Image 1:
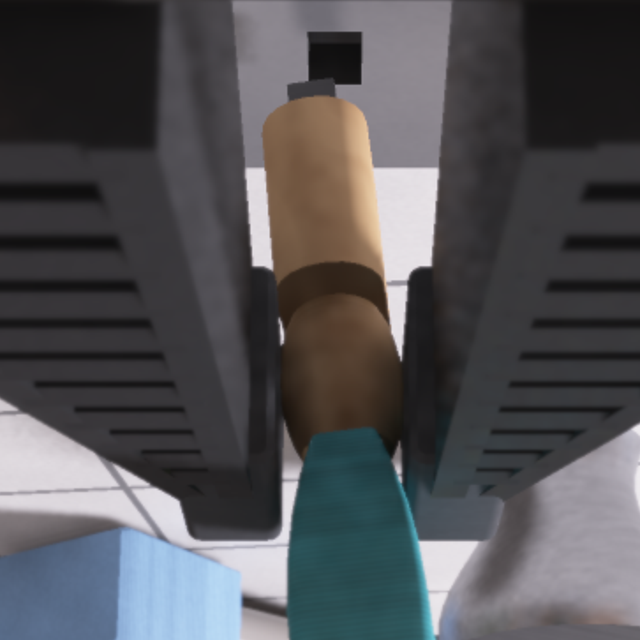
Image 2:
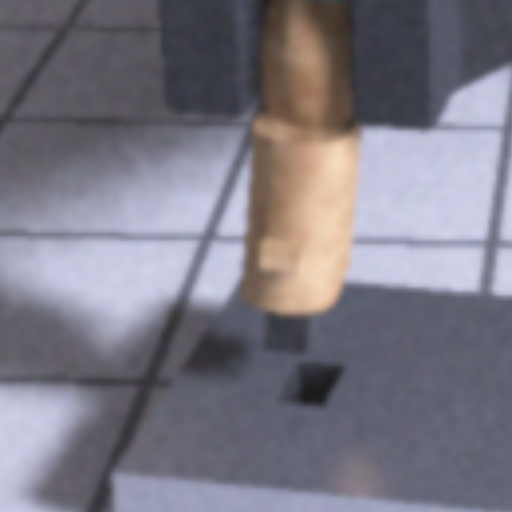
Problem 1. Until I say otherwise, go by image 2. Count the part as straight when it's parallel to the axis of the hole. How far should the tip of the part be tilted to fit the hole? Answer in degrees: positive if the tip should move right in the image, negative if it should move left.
+7°
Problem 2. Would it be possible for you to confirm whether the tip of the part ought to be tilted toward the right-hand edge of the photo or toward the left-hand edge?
It ought to be tilted toward the right-hand edge.
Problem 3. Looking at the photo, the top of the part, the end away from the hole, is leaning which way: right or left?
right
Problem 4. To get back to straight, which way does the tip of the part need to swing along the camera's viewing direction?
Away from the camera
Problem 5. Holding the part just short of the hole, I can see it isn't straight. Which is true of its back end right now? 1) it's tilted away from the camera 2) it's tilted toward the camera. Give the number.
1
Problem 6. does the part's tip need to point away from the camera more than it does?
yes
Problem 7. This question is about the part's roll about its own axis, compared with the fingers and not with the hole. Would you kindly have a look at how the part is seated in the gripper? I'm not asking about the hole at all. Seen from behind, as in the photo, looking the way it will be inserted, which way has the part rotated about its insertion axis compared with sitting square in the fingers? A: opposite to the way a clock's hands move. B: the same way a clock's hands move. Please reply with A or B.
A
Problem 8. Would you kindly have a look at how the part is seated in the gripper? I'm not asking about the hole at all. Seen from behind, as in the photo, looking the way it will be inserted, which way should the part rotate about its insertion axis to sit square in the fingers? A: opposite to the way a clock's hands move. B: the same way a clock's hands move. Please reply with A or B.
B
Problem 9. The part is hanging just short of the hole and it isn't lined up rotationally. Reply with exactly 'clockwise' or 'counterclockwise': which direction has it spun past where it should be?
counterclockwise
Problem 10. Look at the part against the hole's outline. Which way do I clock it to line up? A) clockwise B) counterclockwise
A
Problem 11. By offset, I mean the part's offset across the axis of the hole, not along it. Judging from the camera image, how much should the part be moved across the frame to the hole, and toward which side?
2 mm toward the right
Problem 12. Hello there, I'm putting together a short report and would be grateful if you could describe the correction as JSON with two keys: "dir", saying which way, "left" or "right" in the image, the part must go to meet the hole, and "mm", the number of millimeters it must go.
{"dir": "right", "mm": 2}
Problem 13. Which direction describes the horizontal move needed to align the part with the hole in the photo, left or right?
Right
